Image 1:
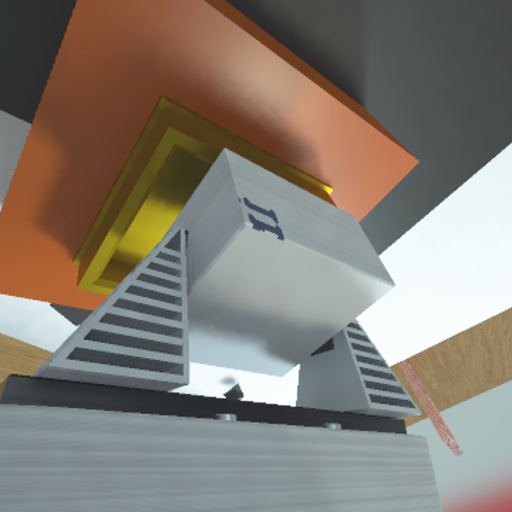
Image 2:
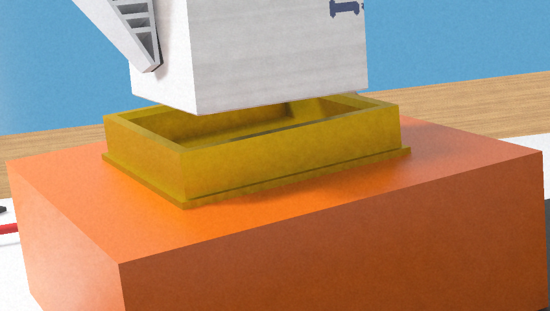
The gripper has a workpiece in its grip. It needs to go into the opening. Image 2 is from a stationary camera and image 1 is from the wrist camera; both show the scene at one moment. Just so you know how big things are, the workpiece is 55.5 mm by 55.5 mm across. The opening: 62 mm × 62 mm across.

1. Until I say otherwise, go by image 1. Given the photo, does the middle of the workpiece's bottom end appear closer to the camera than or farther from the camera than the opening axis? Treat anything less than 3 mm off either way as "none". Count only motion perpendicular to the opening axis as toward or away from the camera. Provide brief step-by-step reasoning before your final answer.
Image 1: leading end at [247, 242], opening at [211, 249]
Image 2: leading end at [245, 92], opening at [242, 110]
Let g be the gap along the axis, d the offset away from image 1's camera, and s the offset to the right in image 1
s ≈ 13.4 mm
In image 1 it looks 0.6 mm out along the axis: 0.71 g + 0.7 d - 0.05 s = 0.6
In image 2 it looks 1.6 mm across the axis (right is positive): -0.93 d - 0.37 s = 1.6
Solving: g = 8.7 mm, d = -7.1 mm
=> Closer
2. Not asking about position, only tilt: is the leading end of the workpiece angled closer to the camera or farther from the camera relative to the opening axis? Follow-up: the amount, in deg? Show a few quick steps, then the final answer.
If it were straight, the workpiece would be seen about 46° from end-on
It's seen about 45° from end-on
Its back end leans 46 - 45 = 1° closer to the camera, so its leading end points farther from the camera
=> 1° farther
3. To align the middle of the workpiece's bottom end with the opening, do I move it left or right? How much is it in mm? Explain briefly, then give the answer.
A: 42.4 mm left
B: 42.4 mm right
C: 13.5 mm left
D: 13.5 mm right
Leading end at [247, 242], opening at [211, 249]
Gap along the axis ≈ 8.7 mm
Pushed straight in, it lands at [242, 226]
Its miss has a component of 35.8 px right
Scale that way ≈ 2.66 px/mm
Offset = 35.8 / 2.66 = 13.5 mm
=> C
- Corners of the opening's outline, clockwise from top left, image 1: [177, 151], [320, 217], [233, 311], [98, 282]
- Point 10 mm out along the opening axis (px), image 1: [216, 268]
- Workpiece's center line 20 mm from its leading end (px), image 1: [259, 285]
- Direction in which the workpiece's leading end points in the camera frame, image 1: [-0.20, -0.68, 0.71]
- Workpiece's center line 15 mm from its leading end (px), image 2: [241, 44]
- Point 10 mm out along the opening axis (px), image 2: [239, 80]
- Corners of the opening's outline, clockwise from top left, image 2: [123, 114], [282, 82], [372, 105], [190, 145]
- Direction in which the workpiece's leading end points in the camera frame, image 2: [0.08, 0.97, 0.21]
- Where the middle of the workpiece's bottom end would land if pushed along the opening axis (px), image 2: [248, 119]
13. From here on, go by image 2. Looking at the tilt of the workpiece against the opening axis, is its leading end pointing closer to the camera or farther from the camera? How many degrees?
2° closer
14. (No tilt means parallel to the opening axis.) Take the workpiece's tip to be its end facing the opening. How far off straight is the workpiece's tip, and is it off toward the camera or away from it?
2°, toward the camera
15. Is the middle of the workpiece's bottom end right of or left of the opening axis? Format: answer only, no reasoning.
Right
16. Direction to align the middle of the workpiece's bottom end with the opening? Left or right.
Left
